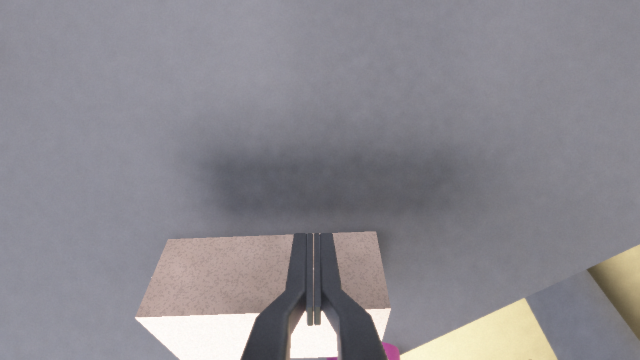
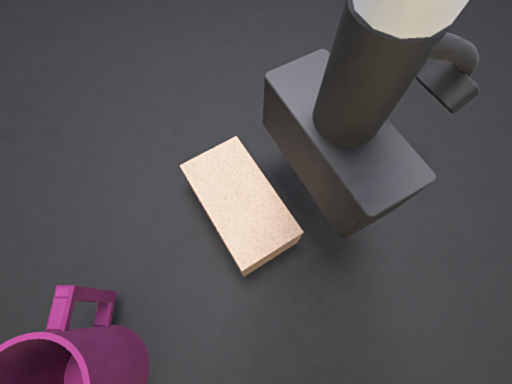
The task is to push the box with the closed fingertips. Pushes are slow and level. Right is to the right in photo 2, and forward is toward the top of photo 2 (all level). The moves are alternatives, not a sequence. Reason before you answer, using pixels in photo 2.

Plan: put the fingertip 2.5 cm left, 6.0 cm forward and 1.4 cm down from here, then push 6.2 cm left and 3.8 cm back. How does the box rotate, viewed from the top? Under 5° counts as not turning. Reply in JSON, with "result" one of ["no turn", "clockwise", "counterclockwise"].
Center of mass: [239, 205]
Path: [283, 141] to [225, 173]
Looking along the push, its line passes 3.9 cm right of the center of mass.
Pushing on the right turns it counterclockwise.
Answer: {"result": "counterclockwise"}

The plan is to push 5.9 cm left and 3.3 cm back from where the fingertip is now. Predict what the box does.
Center of mass: [239, 205]
Path: [313, 186] to [251, 219]
Looking along the push, its line passes 2.2 cm left of the center of mass.
Pushing on the left turns it clockwise.
Answer: It slides, and turns clockwise by about 25° (seen from above).

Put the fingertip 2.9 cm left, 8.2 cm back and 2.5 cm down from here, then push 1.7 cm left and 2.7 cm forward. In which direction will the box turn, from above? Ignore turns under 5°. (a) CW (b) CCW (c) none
Center of mass: [239, 205]
Path: [283, 277] to [265, 249]
The line of the push goes through the center of mass.
That leaves almost no lever to turn it.
Answer: c

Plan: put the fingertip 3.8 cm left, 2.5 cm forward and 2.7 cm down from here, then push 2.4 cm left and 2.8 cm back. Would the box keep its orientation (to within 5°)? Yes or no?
Center of mass: [239, 205]
Path: [271, 175] to [248, 199]
Looking along the push, its line passes 0.1 cm right of the center of mass.
That leaves almost no lever to turn it.
Answer: Yes

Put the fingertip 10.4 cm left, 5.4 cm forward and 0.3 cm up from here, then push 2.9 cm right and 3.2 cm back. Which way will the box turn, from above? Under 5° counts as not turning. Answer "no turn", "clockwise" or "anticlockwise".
Center of mass: [239, 205]
Path: [208, 136] to [235, 164]
Looking along the push, its line passes 2.2 cm left of the center of mass.
Pushing on the left turns it clockwise.
Answer: clockwise

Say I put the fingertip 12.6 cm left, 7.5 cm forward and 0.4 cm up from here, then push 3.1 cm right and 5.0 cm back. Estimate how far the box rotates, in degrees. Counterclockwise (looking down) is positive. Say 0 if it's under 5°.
Center of mass: [239, 205]
Path: [188, 119] to [215, 161]
Looking along the push, its line passes 0.1 cm left of the center of mass.
That leaves almost no lever to turn it.
Answer: 0
